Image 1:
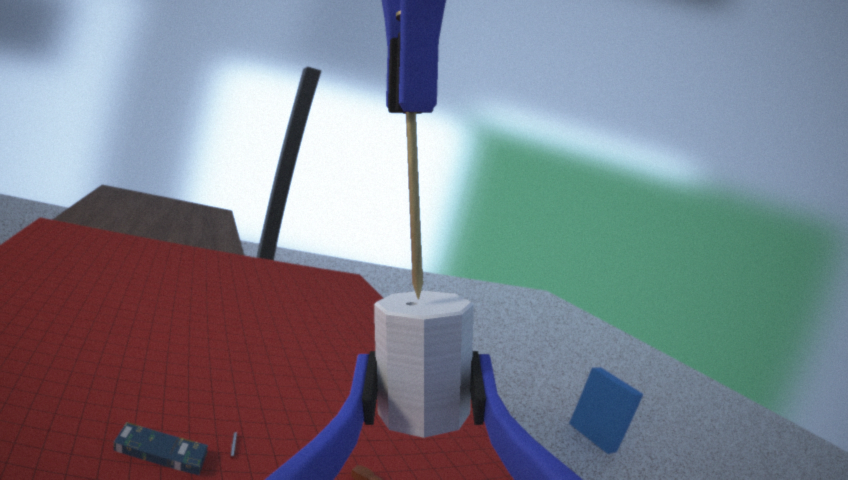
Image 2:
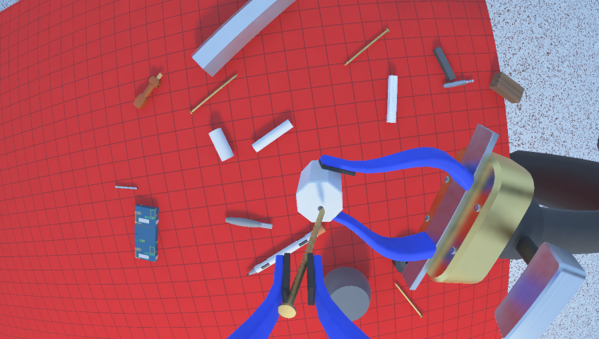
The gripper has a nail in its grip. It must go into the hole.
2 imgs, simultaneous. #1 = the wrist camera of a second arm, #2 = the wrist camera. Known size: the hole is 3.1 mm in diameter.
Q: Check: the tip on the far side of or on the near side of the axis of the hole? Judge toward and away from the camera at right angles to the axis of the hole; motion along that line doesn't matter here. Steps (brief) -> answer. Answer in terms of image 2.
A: Image 2: tip at (323, 207), hole at (320, 208)
Image 1: tip at (418, 299), hole at (411, 303)
Let g be the gap along the axis, d the offset away from image 2's camera, and s the offset to the right in image 2
s ≈ 1.5 mm
In image 2 it looks -0.5 mm out along the axis: 0.47 g + 0.88 d - 0.01 s = -0.5
In image 1 it looks 1.1 mm out along the axis: 0.96 g - 0.07 d - 0.26 s = 1.1
Solving: g = 1.5 mm, d = -1.3 mm
So: near side

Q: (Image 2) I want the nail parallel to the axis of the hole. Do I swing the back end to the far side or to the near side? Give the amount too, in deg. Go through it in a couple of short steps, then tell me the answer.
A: If it were straight, the nail would be seen about 28° from end-on
It's seen about 29° from end-on
Its back end leans 29 - 28 = 1° to the far side, so its tip points to the near side
So: near side, 1°

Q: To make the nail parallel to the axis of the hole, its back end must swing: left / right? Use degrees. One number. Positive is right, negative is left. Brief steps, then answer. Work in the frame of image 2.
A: Tip at (323, 207)
50 mm back along its center line: (303, 266)
If it were straight, that would be at (319, 267)
The difference has a component of 17.0 px left
At about 2.59 px/mm, that's 17.0 / 2.59 = 6.6 mm
Its back end leans asin(6.6 / 50) = 8° that way, so its tip points right
So: 8

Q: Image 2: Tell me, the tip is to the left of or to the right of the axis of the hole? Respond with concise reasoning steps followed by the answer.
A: Tip at (323, 207), hole at (320, 208)
Gap along the axis ≈ 1.5 mm
Pushed straight in, it lands at (323, 206)
Its miss has a component of 2.9 px right
Scale that way ≈ 1.92 px/mm
Offset = 2.9 / 1.92 = 1.5 mm
So: right
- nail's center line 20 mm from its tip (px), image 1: (415, 219)
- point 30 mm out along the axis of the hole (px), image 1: (411, 184)
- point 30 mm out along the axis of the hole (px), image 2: (318, 240)
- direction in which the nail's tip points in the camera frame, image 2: [0.22, -0.35, 0.91]
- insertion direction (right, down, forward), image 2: [0.09, -0.36, 0.93]
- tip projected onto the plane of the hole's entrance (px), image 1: (418, 304)
